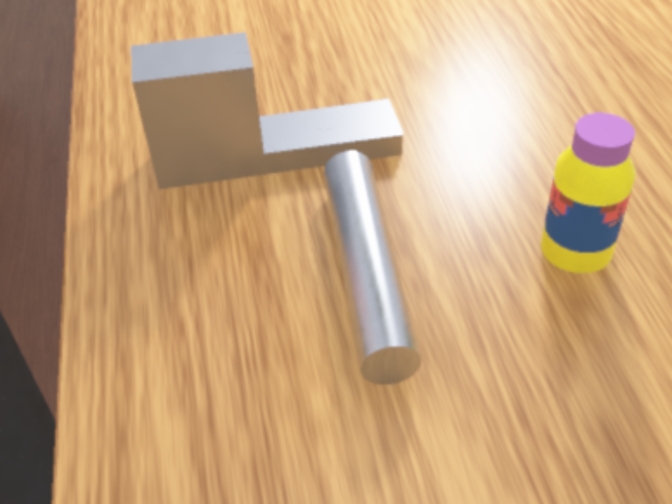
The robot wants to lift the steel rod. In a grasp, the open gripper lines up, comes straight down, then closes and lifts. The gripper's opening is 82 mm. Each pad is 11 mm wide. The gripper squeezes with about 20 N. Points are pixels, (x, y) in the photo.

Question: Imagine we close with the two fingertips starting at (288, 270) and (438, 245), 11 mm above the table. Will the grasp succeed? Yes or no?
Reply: Yes
